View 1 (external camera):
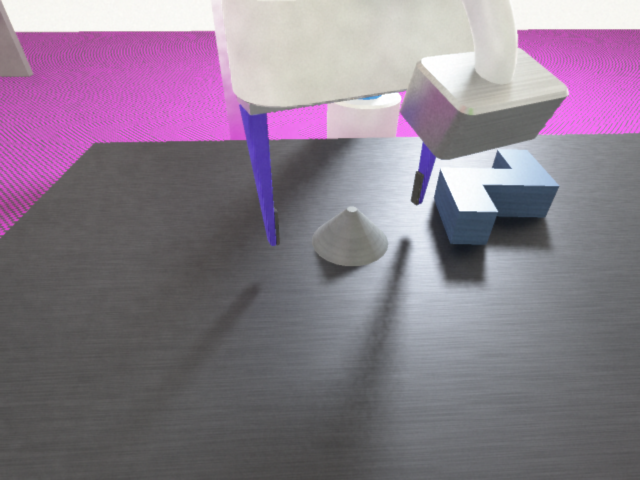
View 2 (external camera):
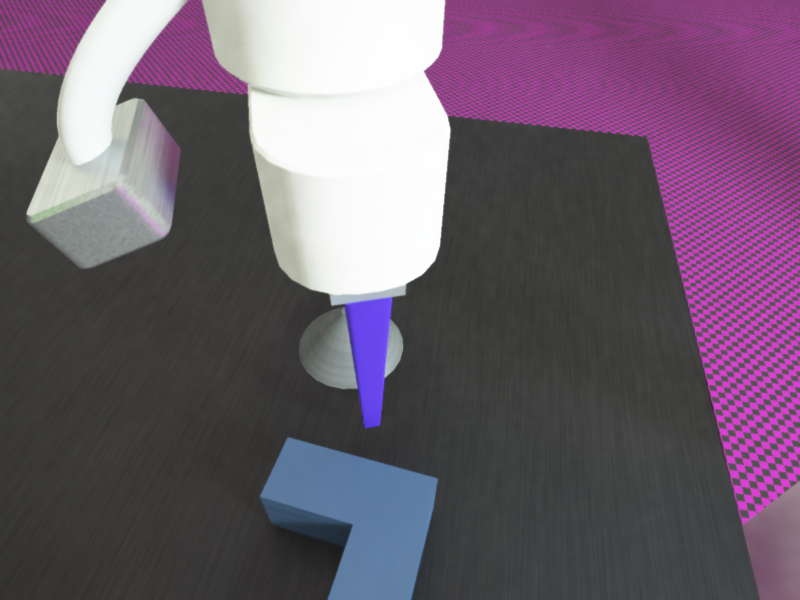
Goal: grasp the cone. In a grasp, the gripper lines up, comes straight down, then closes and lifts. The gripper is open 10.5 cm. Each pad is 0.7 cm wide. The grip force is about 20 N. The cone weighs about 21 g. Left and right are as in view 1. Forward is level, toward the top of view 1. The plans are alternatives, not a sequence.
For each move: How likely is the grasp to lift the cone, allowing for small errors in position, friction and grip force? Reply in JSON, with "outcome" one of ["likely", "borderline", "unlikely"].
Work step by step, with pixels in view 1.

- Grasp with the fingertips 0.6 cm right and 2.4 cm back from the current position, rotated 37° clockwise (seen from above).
Open fingertips: (282, 232) and (446, 253)
Their height above the table: 1.6 cm
Way in: clear.
Between the pads: nothing. They close 0.5 cm to the side of it.
Answer: {"outcome": "unlikely"}

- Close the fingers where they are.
Open fingertips: (278, 241) and (412, 203)
Their height above the table: 1.6 cm
Way in: clear.
The fingers overlap it by 1.1 cm from their tips.
They meet a corner or a slope.
That's too steep for friction to hold.
Answer: {"outcome": "unlikely"}
